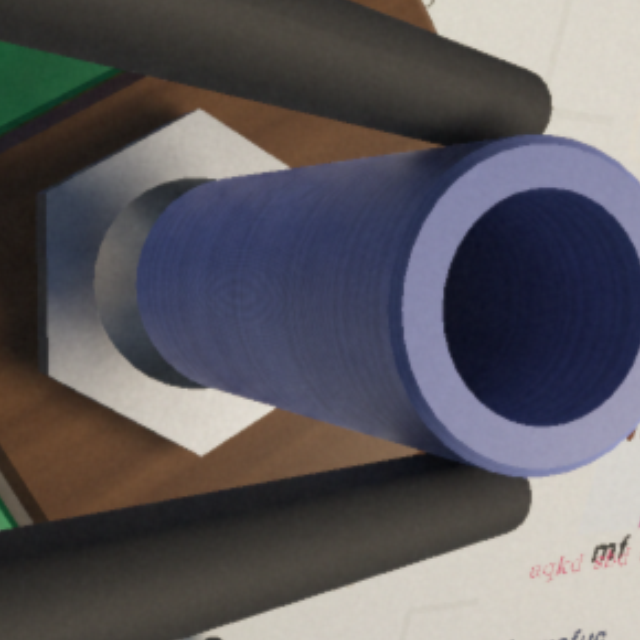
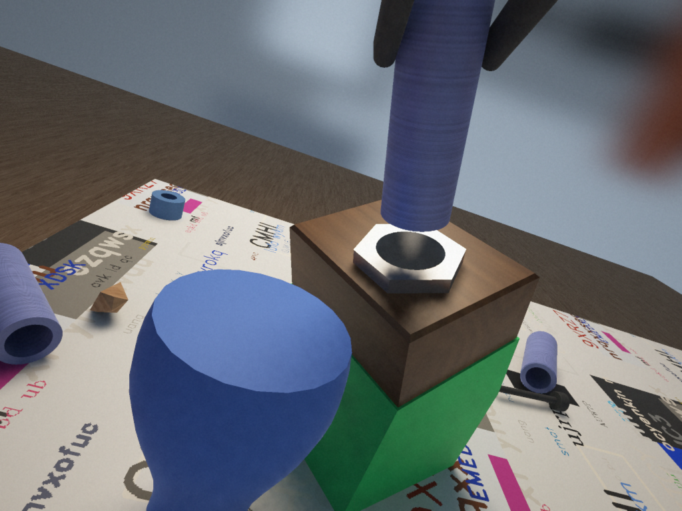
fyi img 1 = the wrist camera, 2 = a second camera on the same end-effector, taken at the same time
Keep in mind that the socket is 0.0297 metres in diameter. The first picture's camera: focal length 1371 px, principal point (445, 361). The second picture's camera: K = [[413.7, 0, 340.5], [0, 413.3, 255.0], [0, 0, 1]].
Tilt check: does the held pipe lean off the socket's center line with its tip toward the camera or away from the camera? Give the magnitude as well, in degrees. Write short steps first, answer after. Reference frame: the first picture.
If it were straight, the held pipe would be seen about 19° from end-on
It's seen about 19° from end-on
Its back end leans 19 - 19 = 0°
=> 0°
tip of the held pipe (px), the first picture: (242, 285)
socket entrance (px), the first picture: (200, 284)
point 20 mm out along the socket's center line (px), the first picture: (247, 287)
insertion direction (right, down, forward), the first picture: [-0.45, -0.07, 0.89]
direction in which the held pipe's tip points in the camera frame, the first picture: [-0.46, -0.07, 0.89]
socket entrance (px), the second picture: (410, 249)
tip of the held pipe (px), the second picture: (414, 214)
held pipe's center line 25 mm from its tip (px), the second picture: (423, 155)
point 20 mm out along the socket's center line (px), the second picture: (416, 207)
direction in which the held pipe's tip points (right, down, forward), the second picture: [-0.03, 0.82, 0.57]
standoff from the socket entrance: 16.8 mm
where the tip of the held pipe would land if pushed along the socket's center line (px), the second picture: (409, 248)
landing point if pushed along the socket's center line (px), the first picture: (203, 282)
